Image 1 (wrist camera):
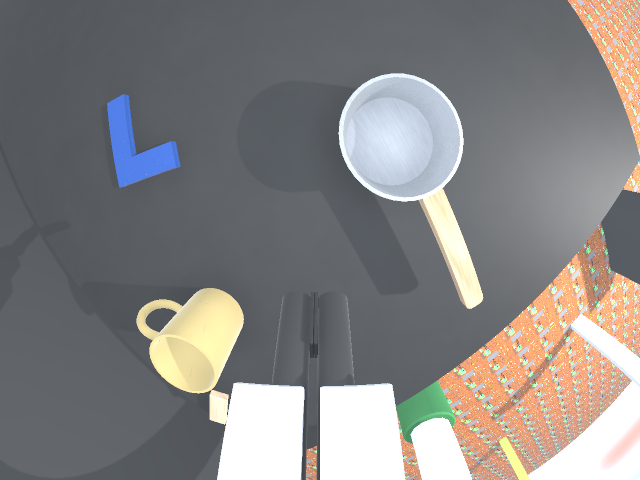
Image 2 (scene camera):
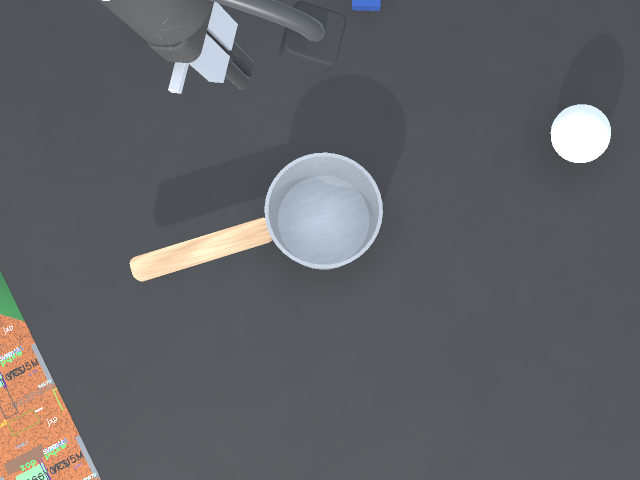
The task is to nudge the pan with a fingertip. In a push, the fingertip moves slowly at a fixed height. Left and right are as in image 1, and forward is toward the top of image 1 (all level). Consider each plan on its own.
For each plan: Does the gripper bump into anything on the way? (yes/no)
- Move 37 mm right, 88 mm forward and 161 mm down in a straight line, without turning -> yes
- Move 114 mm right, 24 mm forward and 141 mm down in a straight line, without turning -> yes
